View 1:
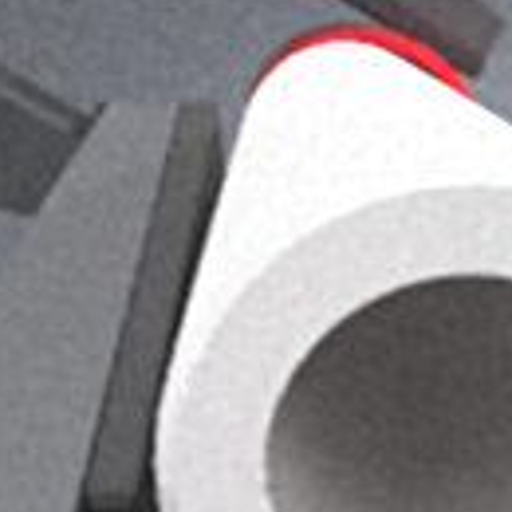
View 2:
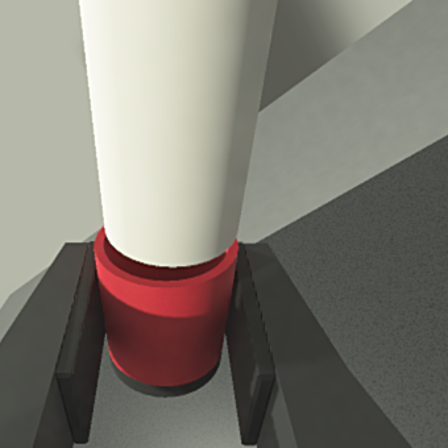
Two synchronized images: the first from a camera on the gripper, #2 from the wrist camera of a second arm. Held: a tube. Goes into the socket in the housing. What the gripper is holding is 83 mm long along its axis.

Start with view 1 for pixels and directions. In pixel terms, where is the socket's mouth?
(368, 152)
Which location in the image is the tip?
(343, 150)
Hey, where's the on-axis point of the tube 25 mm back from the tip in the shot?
(358, 190)
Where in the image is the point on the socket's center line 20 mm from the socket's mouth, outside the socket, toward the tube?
(394, 185)
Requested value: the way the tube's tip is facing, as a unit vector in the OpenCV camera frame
[-0.06, -0.28, 0.96]
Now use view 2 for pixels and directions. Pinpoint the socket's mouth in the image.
(166, 240)
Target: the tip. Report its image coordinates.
(171, 223)
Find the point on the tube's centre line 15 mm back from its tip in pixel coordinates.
(174, 120)
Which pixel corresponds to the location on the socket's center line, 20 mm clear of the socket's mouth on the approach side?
(166, 111)
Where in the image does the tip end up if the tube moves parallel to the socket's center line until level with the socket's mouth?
(170, 252)
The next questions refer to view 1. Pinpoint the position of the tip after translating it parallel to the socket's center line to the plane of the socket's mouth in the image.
(338, 143)
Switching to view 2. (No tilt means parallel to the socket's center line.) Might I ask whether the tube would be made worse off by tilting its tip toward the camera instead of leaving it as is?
No
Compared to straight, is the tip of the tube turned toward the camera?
No
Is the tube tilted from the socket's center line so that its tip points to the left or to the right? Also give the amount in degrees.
1 degree left
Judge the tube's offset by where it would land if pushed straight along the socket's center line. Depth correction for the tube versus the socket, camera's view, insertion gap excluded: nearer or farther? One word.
farther
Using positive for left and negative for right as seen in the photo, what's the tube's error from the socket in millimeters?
-0.8 mm
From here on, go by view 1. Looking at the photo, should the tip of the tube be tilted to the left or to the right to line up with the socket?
To the left.
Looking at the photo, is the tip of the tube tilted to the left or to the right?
To the right.
